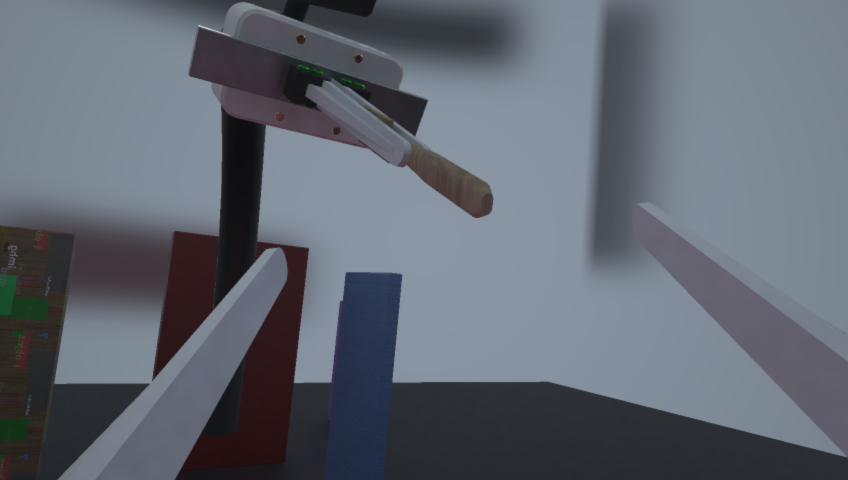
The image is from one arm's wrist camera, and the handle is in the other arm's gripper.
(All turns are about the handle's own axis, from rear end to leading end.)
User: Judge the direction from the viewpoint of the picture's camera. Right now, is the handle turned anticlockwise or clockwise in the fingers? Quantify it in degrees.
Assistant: 19° anticlockwise
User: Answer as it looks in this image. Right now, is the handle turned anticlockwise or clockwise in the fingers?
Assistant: Anticlockwise
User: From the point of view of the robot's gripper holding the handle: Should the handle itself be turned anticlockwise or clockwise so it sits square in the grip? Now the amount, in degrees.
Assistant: 19° anticlockwise
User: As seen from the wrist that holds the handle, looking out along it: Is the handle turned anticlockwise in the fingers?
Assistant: No
